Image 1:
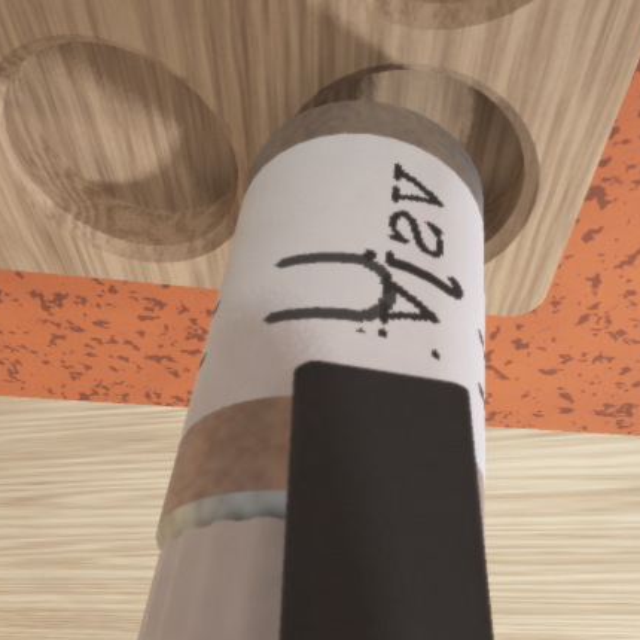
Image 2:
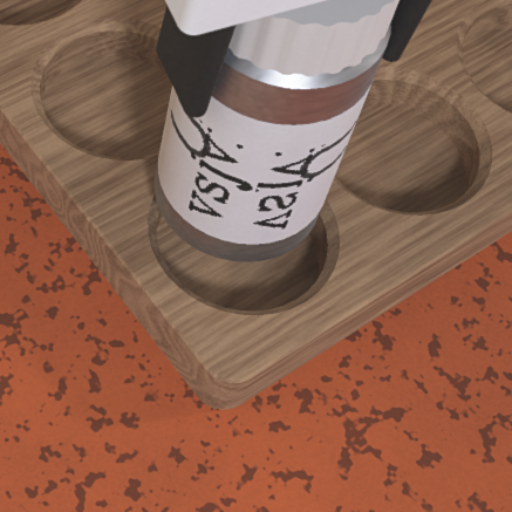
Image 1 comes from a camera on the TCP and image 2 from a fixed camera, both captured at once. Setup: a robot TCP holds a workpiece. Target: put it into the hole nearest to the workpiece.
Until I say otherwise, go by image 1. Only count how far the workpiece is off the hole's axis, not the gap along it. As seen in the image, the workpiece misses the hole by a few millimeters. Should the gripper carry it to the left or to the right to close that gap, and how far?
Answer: To the right, 5.5 mm

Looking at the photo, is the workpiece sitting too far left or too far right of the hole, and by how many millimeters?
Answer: Too far left, 5.5 mm

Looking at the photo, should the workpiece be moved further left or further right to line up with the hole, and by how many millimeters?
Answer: Further right, 5.5 mm

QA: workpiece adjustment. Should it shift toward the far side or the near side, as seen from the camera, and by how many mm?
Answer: Far side, 1.3 mm
